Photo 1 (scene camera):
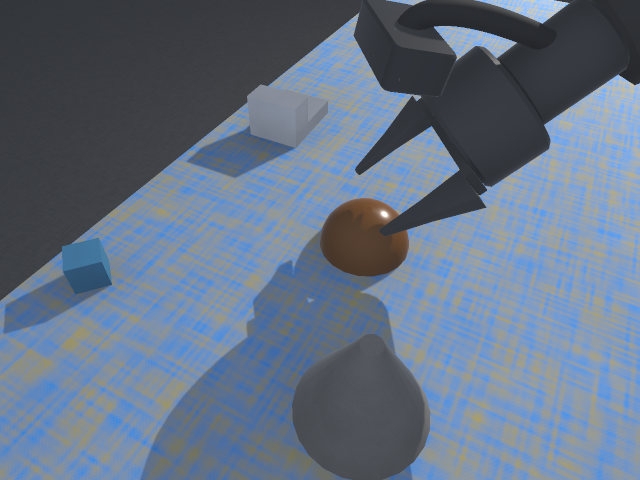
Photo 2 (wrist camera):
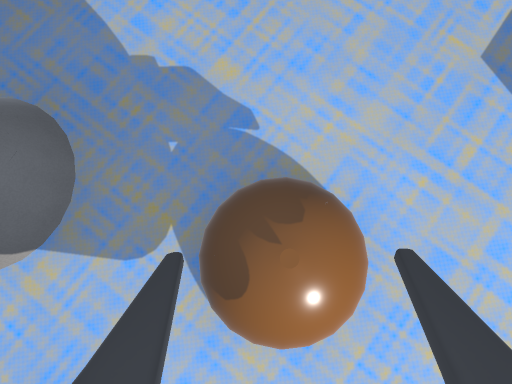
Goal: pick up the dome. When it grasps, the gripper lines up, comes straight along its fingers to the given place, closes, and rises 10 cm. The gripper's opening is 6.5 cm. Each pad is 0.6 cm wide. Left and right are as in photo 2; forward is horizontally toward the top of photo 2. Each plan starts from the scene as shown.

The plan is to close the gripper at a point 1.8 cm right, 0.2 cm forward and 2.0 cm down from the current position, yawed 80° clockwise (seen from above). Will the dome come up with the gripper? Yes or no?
No

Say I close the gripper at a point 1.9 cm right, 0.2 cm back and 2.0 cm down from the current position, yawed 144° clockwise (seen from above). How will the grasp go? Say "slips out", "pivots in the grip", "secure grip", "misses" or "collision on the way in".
collision on the way in
